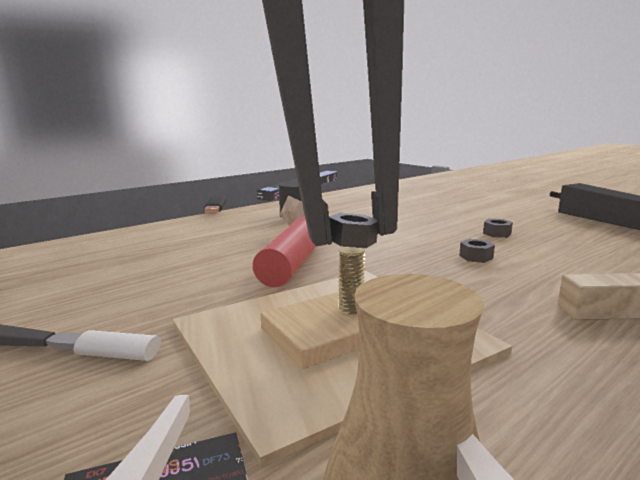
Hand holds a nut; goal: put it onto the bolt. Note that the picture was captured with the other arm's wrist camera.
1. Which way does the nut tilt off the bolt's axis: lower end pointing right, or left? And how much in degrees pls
left, 5.6°
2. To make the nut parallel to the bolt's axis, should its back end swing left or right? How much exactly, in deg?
left, 5.6°
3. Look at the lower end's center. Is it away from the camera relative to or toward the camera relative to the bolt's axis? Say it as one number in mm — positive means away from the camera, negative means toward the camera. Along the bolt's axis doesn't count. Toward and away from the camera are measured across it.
1
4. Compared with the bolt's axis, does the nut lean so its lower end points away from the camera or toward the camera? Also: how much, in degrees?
toward, 1.7°
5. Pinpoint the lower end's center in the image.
(351, 241)
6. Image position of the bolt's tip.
(351, 249)
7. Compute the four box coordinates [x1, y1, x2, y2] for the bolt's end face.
[338, 245, 364, 254]
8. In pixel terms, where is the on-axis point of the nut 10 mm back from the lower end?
(354, 219)
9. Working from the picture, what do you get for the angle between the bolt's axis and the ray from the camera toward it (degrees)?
71.2°
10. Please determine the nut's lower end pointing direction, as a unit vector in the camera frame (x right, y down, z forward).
[-0.09, 0.96, 0.28]
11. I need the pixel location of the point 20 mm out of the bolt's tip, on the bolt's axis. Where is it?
(352, 204)
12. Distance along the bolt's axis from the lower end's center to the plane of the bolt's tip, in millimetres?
3 mm
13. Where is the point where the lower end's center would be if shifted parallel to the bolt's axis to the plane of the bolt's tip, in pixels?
(351, 248)
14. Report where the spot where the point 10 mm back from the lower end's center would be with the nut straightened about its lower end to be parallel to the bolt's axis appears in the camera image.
(351, 219)
